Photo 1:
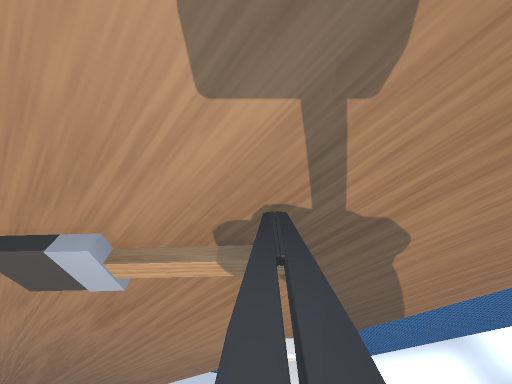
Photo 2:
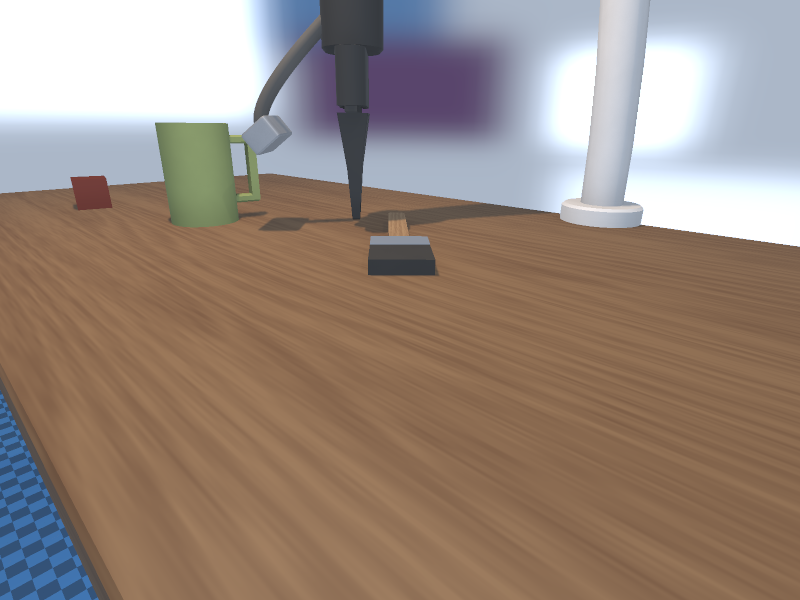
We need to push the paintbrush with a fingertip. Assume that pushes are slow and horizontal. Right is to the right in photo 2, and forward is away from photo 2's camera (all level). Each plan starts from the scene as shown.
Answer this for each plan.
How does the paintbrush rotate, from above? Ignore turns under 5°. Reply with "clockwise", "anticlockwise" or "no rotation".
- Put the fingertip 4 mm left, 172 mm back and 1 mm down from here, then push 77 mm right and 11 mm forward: anticlockwise
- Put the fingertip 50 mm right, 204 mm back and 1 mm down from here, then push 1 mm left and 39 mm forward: no rotation
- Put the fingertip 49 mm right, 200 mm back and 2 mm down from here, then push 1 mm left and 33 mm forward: no rotation
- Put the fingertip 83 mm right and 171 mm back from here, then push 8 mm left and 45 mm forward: no rotation
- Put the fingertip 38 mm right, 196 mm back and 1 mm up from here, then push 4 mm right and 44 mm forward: no rotation
